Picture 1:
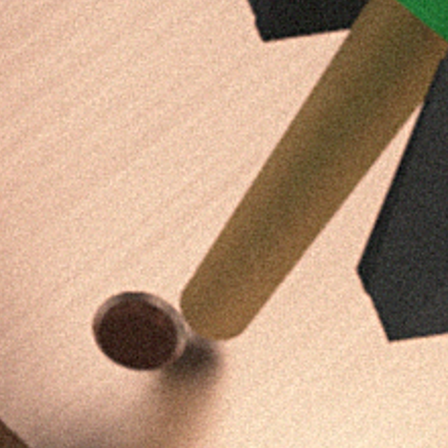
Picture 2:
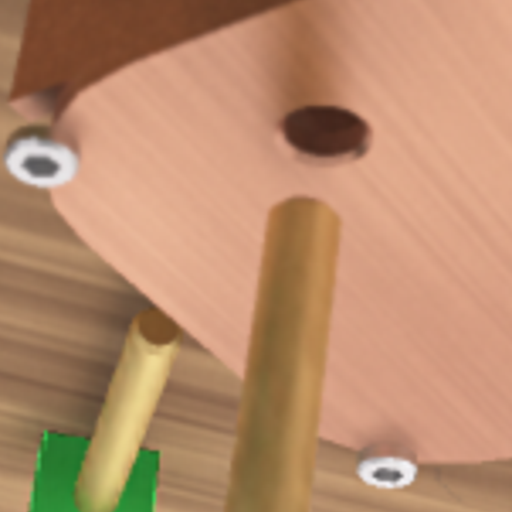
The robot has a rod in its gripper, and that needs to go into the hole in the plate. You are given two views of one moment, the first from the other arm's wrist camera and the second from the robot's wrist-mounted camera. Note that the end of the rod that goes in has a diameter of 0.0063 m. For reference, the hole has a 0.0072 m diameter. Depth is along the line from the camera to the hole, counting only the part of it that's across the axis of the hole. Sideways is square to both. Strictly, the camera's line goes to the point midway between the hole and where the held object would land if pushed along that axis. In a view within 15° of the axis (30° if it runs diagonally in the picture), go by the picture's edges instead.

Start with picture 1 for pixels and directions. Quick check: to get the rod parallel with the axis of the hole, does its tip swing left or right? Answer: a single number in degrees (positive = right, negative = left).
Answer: 6
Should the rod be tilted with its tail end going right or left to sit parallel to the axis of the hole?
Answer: left
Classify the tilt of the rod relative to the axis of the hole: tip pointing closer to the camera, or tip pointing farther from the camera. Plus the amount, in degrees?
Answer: farther, 1 degree
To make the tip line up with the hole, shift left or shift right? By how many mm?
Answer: left, 5.2 mm
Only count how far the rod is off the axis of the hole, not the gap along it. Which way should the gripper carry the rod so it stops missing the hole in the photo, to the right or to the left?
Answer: It should carry it to the left.
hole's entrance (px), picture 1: (139, 330)
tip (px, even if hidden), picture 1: (212, 312)
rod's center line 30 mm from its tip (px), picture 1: (356, 107)
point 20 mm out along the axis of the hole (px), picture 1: (188, 199)
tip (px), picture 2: (305, 211)
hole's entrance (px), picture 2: (323, 136)
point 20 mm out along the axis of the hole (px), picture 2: (317, 347)
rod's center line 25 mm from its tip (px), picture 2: (268, 498)
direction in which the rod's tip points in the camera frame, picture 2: [0.17, -0.75, 0.63]
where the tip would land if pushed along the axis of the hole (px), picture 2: (307, 174)
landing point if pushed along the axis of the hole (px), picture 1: (202, 334)
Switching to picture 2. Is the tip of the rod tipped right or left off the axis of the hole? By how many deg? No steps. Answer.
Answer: right, 4 degrees
